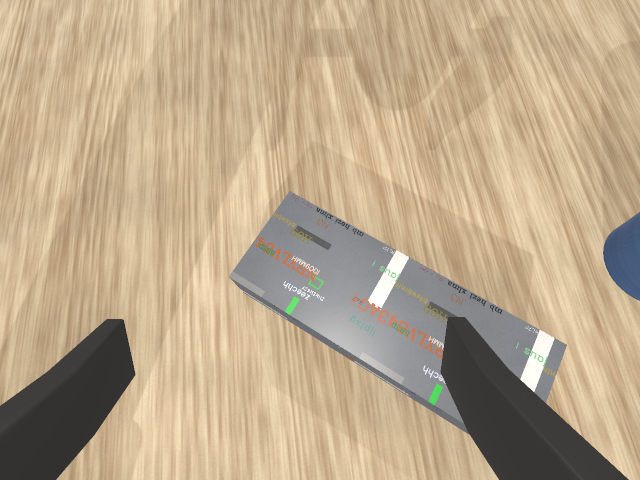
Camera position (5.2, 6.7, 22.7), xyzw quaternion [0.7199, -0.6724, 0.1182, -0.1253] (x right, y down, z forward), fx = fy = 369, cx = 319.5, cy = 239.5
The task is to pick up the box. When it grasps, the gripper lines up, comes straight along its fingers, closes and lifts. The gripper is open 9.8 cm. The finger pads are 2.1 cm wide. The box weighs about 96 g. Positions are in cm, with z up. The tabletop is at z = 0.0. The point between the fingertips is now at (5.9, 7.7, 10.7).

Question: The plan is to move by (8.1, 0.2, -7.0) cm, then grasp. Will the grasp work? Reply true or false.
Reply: false
